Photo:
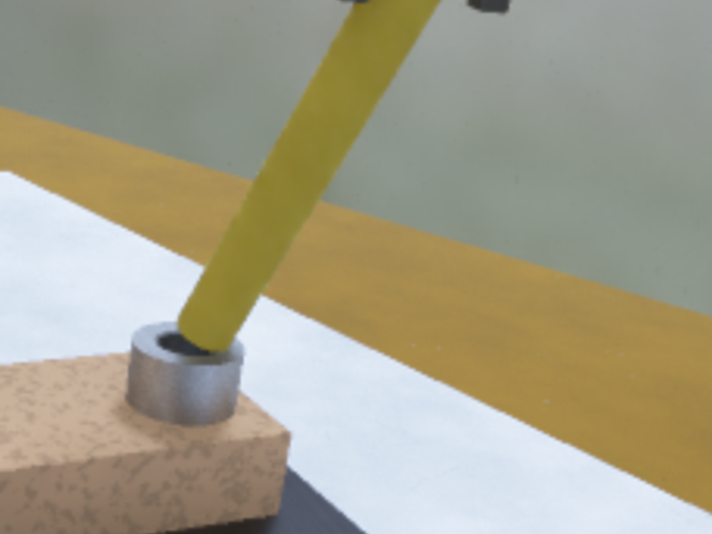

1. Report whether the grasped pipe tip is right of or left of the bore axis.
right
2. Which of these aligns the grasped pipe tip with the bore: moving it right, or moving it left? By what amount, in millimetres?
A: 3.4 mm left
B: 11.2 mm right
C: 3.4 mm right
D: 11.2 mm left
A
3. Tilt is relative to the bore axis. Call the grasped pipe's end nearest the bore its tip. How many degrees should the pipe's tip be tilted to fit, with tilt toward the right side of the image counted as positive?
19.7°
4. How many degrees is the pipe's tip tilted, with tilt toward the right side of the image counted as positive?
-19.7°
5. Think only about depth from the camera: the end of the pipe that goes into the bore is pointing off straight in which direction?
Away from the camera
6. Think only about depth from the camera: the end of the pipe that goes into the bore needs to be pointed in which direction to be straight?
Toward the camera
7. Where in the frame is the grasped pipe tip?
[203, 331]
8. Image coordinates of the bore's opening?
[188, 342]
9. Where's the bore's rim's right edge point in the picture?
[219, 346]
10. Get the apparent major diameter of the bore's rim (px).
62 px
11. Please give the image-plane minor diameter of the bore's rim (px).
23 px
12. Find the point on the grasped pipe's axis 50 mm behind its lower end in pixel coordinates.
[302, 163]
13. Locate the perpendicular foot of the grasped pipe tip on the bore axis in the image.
[189, 331]
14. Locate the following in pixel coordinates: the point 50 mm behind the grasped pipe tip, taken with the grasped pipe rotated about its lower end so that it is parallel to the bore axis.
[230, 132]
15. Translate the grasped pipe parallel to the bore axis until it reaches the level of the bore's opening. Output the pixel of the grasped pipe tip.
[201, 342]
